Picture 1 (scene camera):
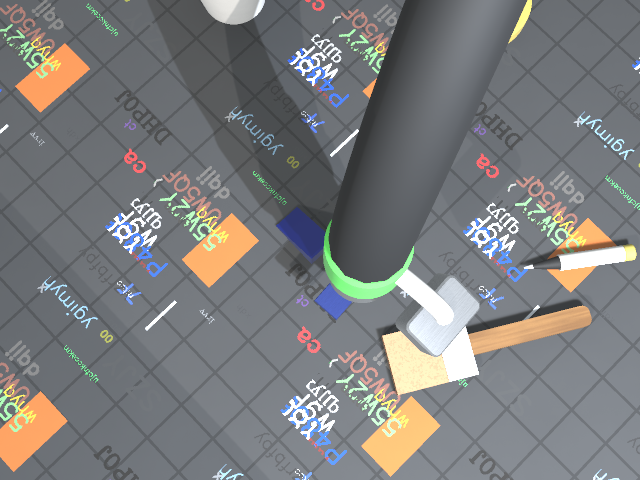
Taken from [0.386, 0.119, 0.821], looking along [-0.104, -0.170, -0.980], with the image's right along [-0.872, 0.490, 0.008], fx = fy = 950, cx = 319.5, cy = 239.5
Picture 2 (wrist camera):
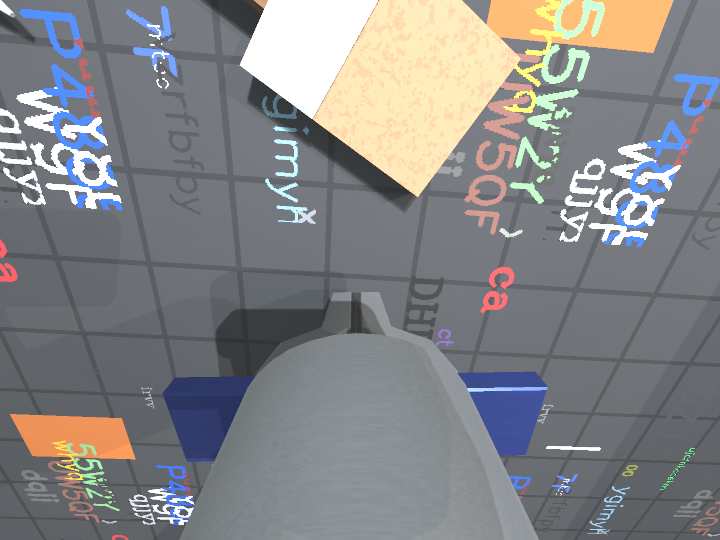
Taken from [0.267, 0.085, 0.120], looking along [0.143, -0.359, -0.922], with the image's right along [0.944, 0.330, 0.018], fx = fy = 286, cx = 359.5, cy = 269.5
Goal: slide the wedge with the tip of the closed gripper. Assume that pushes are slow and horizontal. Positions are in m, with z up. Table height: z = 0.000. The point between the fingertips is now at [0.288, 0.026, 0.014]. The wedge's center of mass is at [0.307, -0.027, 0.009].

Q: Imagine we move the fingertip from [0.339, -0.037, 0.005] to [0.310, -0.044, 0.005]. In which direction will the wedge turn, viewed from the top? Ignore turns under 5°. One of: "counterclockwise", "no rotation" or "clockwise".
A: clockwise
